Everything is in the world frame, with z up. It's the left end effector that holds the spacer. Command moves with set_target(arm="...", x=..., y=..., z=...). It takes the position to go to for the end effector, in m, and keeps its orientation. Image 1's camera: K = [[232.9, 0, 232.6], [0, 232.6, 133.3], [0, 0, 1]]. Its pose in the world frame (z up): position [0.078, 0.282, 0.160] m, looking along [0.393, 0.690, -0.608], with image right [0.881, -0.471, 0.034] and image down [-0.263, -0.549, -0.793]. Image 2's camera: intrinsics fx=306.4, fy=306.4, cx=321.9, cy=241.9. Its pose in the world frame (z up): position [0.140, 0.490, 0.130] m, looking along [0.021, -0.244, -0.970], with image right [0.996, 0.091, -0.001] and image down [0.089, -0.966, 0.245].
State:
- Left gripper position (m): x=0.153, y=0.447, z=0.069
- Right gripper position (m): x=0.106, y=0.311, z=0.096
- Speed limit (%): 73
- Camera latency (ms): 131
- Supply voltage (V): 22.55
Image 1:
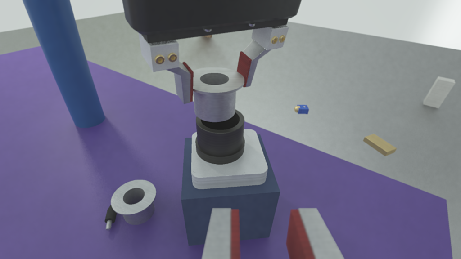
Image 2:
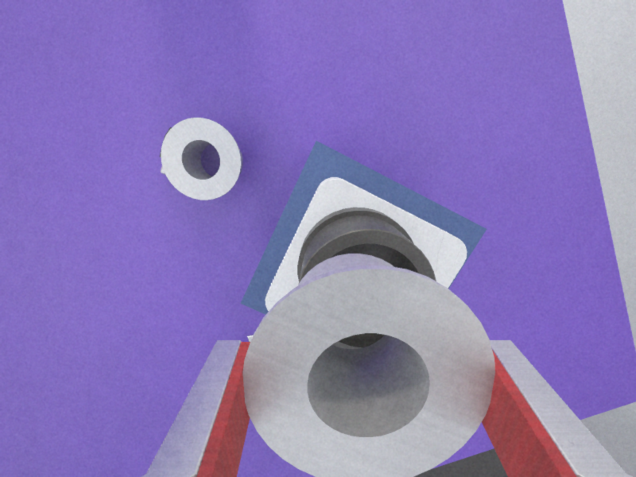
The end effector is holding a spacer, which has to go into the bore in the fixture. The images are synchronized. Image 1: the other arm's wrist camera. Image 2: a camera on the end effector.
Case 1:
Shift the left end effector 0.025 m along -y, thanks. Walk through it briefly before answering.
Now at x=0.153, y=0.447, z=0.069
Move by x=0.000, y=-0.025, z=0.000
x: 0.153 + 0.000 = 0.153
y: 0.447 - 0.025 = 0.422
z: 0.069 + 0.000 = 0.069
Answer: set_target(arm="left", x=0.153, y=0.422, z=0.069)
